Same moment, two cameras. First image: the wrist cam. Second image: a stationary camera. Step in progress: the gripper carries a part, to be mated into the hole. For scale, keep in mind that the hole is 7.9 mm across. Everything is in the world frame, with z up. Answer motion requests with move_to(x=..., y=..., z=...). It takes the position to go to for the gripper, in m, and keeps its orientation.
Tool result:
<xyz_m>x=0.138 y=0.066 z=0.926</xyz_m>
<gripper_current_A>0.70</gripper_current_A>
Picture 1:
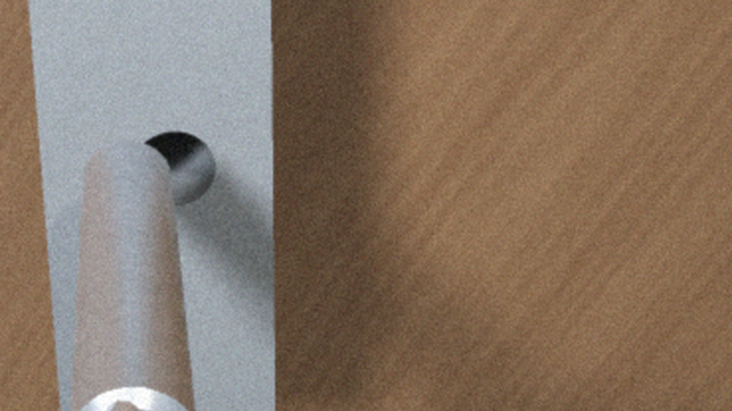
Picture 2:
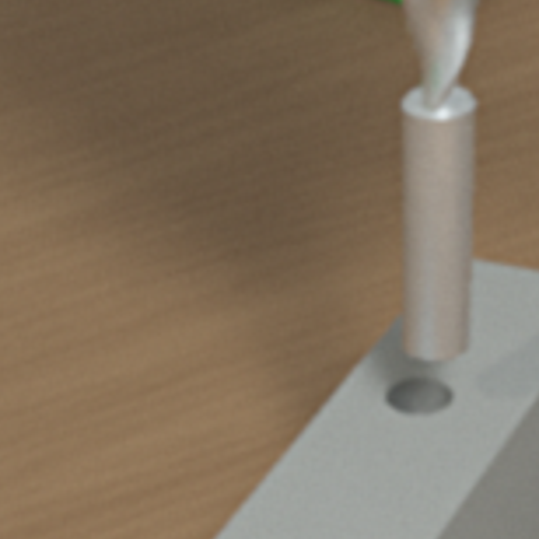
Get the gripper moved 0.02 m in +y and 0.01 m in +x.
move_to(x=0.148, y=0.086, z=0.926)
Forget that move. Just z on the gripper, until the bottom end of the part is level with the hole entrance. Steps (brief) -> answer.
Now at x=0.138 y=0.066 z=0.926
Move by x=0.000 y=0.000 z=-0.010
x: 0.138 + 0.000 = 0.138
y: 0.066 + 0.000 = 0.066
z: 0.926 - 0.010 = 0.916
Answer: move_to(x=0.138, y=0.066, z=0.916)
